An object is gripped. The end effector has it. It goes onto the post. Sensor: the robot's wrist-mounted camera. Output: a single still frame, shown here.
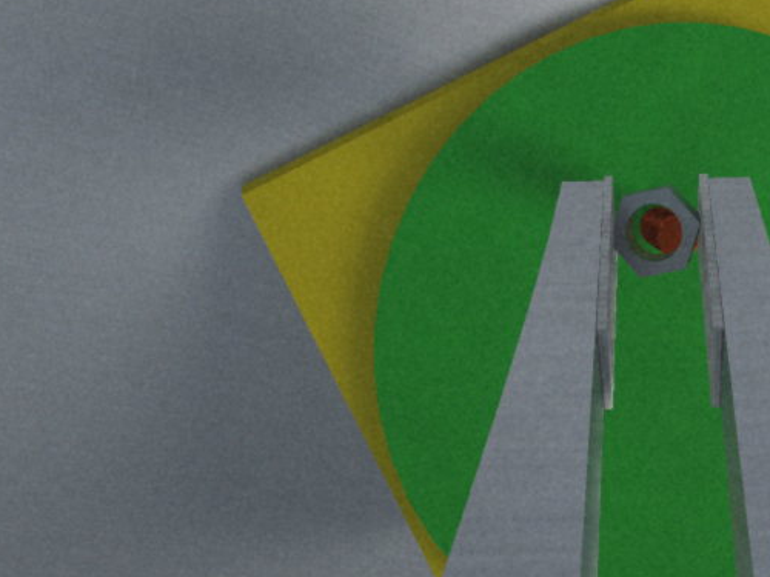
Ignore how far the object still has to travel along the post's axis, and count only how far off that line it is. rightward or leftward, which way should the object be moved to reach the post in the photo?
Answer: rightward

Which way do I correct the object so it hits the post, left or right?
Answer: right

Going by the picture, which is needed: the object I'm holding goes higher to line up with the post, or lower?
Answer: lower

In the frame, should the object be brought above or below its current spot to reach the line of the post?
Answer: Below

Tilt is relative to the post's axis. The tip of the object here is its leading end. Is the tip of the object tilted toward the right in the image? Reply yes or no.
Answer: yes

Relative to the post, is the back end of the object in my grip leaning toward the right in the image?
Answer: No
